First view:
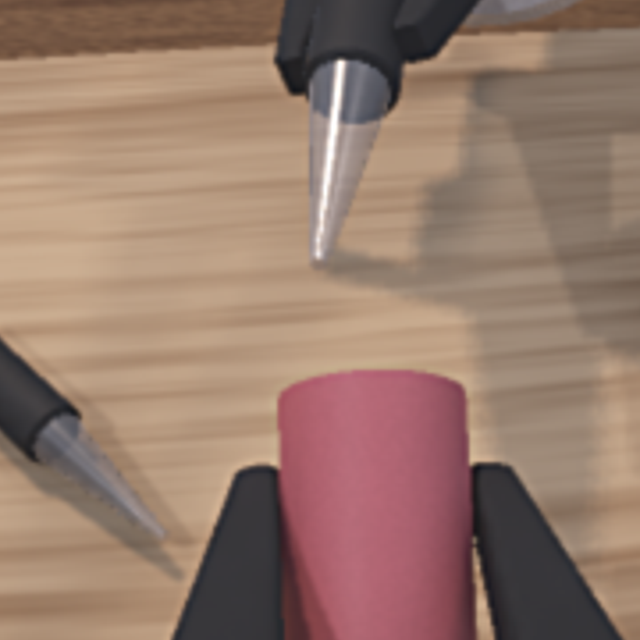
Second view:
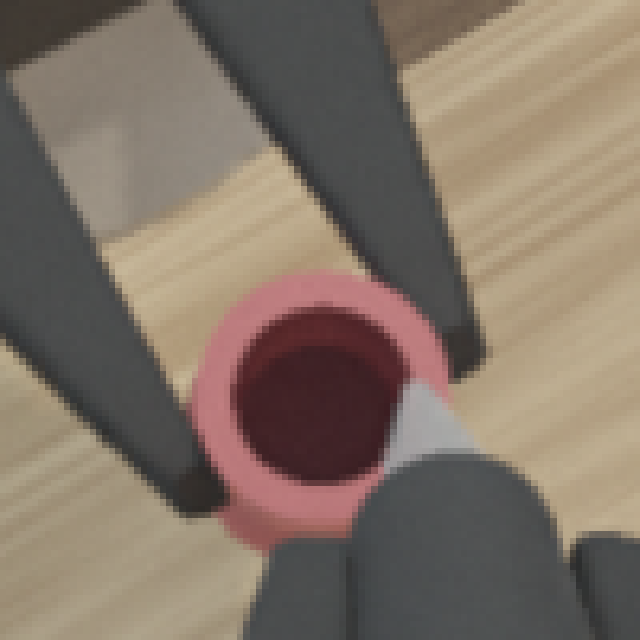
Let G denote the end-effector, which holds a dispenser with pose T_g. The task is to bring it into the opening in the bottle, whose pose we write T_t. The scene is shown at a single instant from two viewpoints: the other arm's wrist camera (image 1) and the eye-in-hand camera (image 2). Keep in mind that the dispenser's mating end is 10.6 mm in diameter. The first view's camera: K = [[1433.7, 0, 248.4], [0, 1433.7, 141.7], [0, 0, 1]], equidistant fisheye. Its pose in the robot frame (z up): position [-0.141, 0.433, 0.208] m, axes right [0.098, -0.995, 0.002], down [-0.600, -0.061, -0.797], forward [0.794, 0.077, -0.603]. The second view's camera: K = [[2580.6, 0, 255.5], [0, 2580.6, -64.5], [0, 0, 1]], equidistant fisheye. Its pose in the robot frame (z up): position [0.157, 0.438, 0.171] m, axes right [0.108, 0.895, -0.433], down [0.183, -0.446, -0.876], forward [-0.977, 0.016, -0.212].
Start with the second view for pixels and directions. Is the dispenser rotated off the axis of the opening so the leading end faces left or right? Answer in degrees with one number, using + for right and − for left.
-0.9
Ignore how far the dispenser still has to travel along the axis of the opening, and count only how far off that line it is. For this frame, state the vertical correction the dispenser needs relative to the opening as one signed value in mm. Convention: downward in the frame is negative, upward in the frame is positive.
+1 mm
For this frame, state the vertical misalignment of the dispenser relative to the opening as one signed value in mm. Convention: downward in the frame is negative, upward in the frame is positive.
-1 mm
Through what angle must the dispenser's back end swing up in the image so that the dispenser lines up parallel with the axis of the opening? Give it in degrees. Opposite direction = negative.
22.6
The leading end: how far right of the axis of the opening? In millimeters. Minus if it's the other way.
7
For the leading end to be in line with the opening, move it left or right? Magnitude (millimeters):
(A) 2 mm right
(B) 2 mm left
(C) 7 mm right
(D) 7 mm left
D
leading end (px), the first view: [318, 264]
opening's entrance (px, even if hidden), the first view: [372, 397]
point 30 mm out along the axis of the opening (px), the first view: [363, 149]
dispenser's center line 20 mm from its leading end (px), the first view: [339, 148]
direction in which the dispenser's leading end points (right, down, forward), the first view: [-0.17, 0.67, -0.73]
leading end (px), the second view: [418, 394]
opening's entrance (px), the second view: [322, 395]
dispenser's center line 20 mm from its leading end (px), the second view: [438, 485]
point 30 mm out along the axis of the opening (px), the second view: [328, 358]
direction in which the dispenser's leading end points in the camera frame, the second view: [0.00, -0.13, 0.99]
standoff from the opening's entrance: 17 mm
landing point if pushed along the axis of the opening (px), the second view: [407, 412]
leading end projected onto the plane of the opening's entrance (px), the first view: [321, 409]
